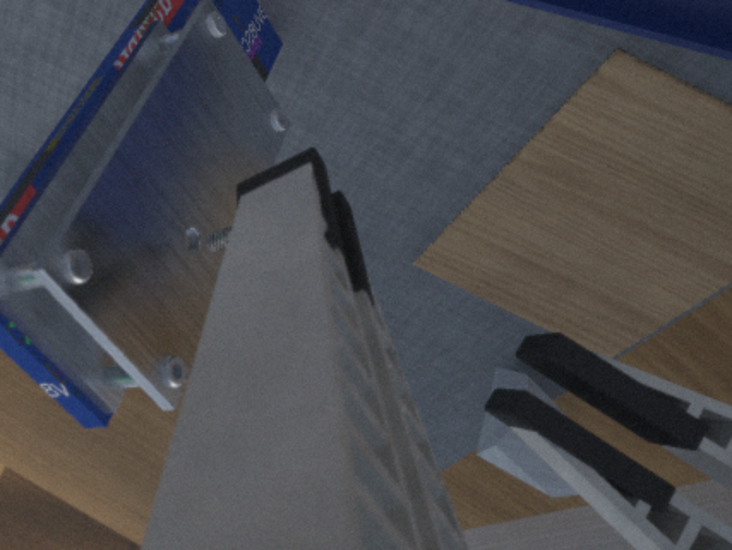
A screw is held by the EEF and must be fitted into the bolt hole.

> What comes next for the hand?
Swing the screw's back end 8° toward the bottom of the picture and 3° further from the camera, pivoting on its tip. Shift the screw 1.6 mm toward the top of the picture and 2.2 mm further from the camera. Then push it straight in.
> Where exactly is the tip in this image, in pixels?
(211, 243)
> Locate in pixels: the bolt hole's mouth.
(193, 240)
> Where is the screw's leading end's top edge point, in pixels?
(209, 234)
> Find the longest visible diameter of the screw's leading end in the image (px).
18
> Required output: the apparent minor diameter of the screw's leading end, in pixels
11
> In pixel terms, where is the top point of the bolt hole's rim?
(190, 229)
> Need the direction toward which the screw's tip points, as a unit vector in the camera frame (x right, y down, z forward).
[-0.72, 0.34, 0.61]
